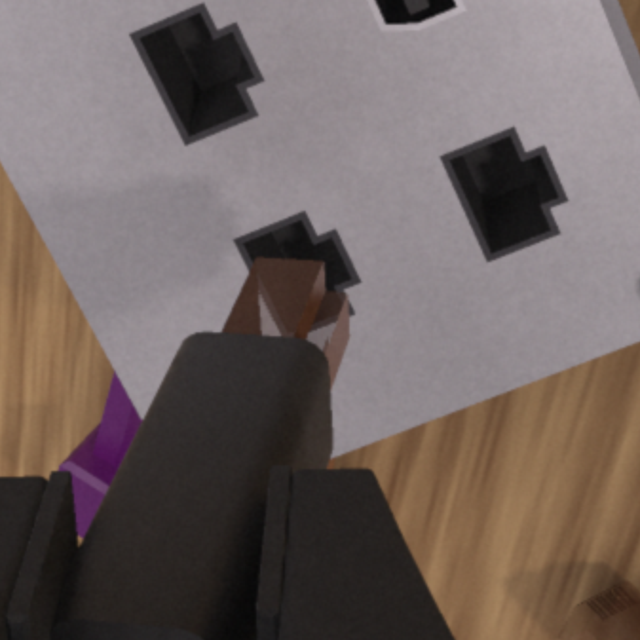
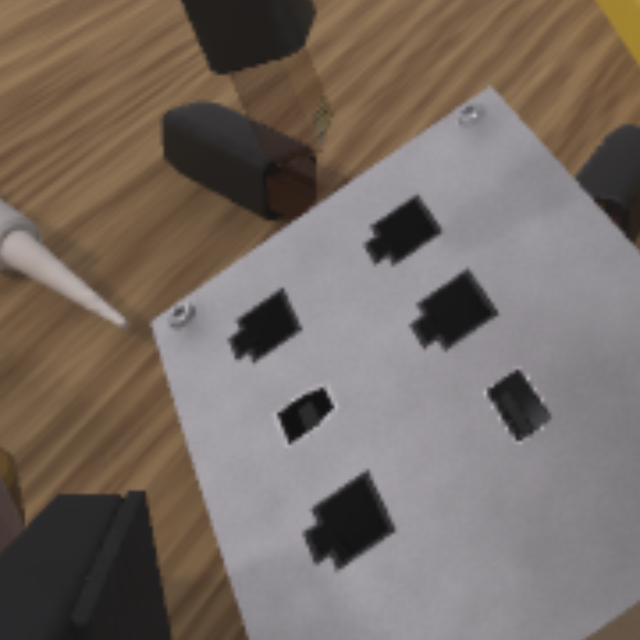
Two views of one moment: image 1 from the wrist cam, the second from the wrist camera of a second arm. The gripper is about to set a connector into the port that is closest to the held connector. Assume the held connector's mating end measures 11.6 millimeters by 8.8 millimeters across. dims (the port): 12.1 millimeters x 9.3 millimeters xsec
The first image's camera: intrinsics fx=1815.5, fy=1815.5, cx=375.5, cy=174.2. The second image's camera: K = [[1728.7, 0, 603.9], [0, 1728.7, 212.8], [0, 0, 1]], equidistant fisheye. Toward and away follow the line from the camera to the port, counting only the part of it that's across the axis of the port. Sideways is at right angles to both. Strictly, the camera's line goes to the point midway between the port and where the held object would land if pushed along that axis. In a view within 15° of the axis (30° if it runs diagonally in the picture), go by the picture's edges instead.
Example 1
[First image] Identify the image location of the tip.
(293, 309)
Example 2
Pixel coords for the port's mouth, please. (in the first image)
(294, 277)
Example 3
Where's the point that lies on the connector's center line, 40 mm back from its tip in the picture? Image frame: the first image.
(182, 577)
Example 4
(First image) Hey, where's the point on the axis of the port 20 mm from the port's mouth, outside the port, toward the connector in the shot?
(286, 361)
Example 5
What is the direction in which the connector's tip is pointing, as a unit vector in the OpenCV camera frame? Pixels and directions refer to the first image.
[0.18, -0.45, 0.87]
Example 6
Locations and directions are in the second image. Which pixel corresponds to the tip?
(305, 139)
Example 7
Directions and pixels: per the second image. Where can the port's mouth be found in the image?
(405, 229)
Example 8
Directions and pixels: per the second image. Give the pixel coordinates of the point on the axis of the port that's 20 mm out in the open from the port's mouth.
(334, 127)
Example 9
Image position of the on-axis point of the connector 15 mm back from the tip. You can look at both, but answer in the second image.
(265, 44)
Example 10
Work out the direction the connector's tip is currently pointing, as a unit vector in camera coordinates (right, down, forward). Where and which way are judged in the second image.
[0.28, 0.82, 0.49]
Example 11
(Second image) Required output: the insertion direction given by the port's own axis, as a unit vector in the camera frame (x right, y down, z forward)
[0.45, 0.72, 0.54]
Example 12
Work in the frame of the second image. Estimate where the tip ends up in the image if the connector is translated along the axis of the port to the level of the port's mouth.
(395, 265)
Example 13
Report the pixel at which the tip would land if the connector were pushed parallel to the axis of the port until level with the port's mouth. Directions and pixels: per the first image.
(302, 212)
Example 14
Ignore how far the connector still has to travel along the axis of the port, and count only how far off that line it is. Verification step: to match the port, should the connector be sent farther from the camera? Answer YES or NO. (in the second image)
YES
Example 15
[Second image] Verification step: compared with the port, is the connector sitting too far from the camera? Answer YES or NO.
NO
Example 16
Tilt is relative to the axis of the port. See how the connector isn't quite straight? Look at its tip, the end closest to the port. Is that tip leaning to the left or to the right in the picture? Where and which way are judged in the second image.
Left
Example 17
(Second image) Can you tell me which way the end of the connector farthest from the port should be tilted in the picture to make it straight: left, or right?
Left
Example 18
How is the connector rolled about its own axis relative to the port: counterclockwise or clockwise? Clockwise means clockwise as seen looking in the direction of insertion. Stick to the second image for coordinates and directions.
Clockwise
